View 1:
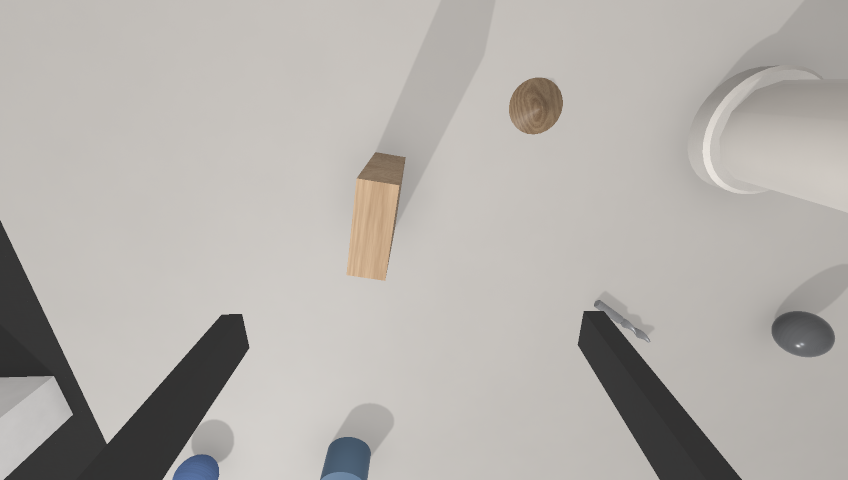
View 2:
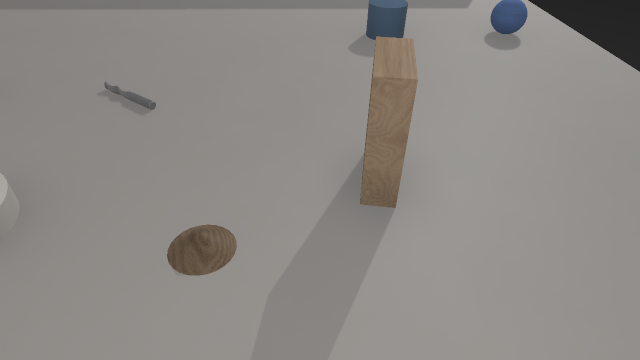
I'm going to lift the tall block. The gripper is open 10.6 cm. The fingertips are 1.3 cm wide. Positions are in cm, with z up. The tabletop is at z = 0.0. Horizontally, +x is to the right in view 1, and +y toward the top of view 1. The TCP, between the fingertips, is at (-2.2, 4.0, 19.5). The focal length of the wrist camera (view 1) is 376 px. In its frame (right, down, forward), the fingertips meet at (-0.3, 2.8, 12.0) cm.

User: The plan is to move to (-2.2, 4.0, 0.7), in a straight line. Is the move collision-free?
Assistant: Yes.

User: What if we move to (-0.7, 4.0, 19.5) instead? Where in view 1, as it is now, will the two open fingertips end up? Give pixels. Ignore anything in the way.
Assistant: (294, 330) and (627, 327)

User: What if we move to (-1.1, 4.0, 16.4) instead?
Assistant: (307, 283) and (576, 280)

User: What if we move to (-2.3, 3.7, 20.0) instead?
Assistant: (237, 346) and (579, 343)

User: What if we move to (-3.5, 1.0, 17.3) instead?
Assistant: (251, 358) and (515, 355)

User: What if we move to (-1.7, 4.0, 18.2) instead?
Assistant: (276, 307) and (577, 304)

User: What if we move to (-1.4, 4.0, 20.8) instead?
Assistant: (254, 356) and (623, 353)

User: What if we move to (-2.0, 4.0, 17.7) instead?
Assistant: (271, 300) and (563, 297)

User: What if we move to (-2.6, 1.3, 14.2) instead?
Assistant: (295, 311) and (518, 309)
